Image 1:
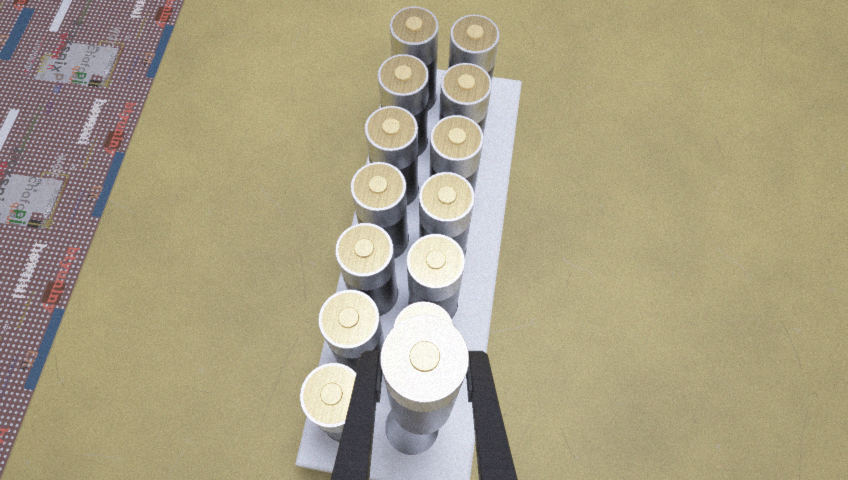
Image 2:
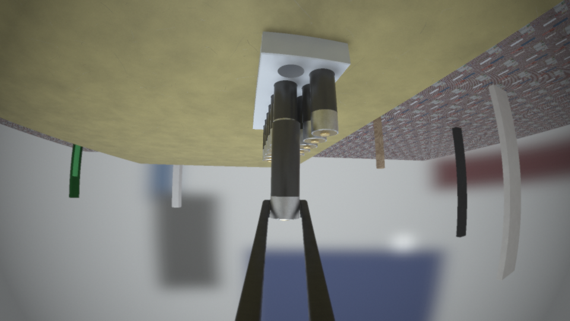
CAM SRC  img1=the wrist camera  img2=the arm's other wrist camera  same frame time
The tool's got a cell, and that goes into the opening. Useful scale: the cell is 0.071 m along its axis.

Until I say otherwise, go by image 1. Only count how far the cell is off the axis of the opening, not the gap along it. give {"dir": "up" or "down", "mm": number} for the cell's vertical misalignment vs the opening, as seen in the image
{"dir": "up", "mm": 3}

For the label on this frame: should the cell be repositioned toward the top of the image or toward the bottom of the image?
Bottom

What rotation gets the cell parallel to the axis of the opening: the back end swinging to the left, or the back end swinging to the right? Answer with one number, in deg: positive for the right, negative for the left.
0

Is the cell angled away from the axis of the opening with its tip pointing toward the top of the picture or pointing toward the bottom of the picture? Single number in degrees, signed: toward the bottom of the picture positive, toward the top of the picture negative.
0

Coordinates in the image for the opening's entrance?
(412, 426)

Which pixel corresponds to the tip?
(421, 402)

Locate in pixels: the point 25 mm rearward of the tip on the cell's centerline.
(422, 389)

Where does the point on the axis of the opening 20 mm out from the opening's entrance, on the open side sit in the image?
(411, 420)

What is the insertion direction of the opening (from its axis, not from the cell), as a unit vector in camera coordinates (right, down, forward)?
[-0.01, 0.40, 0.92]

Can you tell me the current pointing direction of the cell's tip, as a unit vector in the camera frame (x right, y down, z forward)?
[-0.01, 0.40, 0.92]

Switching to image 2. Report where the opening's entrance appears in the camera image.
(290, 71)

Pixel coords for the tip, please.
(286, 123)

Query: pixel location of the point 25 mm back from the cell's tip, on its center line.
(285, 156)

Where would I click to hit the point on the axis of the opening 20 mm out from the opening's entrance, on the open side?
(291, 93)

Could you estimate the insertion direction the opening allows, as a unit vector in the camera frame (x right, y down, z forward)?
[0.01, -0.99, 0.14]

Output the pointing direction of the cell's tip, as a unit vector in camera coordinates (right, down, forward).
[0.01, -0.99, 0.14]

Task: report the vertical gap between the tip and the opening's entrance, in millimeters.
44

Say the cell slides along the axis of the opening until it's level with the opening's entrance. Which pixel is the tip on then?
(286, 73)

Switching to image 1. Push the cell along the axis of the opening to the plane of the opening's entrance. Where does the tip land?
(421, 419)
